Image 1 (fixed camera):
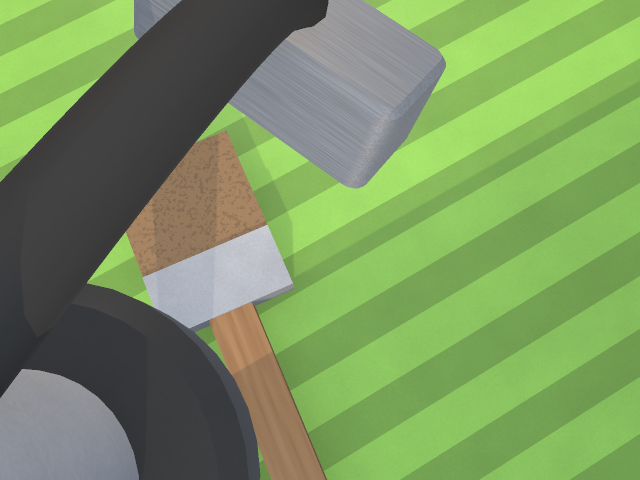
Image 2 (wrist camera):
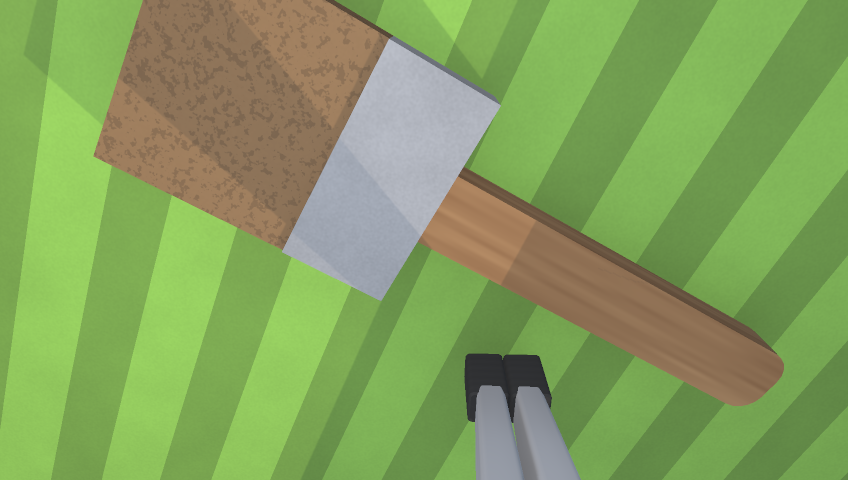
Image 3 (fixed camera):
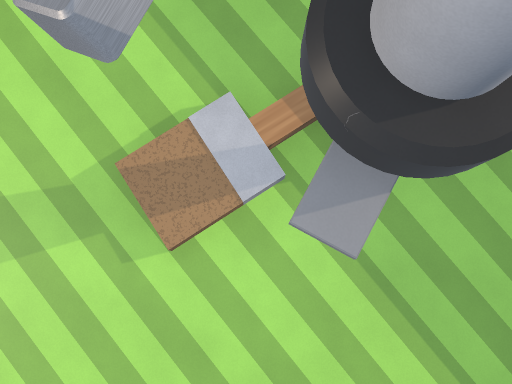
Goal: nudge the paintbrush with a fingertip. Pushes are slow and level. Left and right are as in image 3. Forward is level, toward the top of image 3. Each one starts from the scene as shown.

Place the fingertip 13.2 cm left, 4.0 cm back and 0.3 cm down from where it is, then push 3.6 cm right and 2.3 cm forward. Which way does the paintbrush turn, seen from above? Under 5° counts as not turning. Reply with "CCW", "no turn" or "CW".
no turn

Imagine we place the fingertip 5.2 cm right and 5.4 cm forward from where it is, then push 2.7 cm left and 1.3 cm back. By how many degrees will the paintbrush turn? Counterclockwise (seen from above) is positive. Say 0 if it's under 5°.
0

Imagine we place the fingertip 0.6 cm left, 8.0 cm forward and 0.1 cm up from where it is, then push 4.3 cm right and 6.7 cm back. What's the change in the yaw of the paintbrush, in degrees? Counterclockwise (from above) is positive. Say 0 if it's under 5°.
-29

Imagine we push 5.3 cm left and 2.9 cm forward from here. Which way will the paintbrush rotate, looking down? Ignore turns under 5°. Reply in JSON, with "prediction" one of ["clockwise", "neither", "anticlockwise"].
{"prediction": "anticlockwise"}

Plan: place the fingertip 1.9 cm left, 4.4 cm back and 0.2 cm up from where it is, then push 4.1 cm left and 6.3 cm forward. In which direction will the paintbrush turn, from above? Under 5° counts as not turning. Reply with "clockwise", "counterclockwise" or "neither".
counterclockwise

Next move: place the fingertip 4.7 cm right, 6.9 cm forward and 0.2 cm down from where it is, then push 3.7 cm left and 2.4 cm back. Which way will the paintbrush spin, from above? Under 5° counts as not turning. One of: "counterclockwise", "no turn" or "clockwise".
no turn

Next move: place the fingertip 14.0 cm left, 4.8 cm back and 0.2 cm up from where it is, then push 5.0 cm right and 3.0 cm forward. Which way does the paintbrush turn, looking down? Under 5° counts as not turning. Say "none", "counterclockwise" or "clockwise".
none

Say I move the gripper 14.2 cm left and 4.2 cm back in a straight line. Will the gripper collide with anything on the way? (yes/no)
yes
